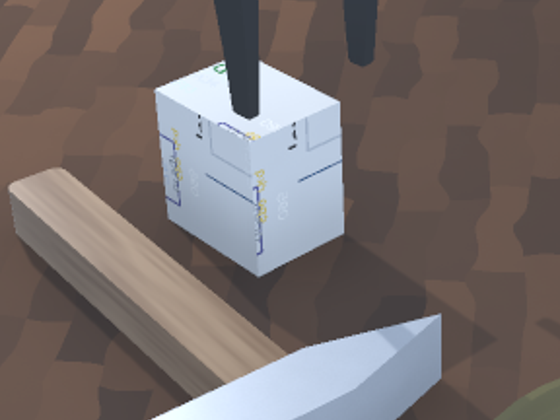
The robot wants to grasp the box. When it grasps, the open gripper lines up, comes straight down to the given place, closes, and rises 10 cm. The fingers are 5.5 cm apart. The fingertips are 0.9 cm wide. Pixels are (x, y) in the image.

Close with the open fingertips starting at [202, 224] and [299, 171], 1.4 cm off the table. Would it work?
Yes.
